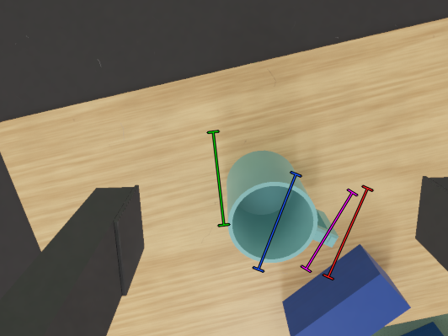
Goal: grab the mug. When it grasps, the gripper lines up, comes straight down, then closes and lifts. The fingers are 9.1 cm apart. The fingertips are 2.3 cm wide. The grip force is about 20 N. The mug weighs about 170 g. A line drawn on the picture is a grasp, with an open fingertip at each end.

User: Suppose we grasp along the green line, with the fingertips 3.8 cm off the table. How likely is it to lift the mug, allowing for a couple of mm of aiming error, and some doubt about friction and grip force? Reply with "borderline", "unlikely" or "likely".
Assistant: unlikely
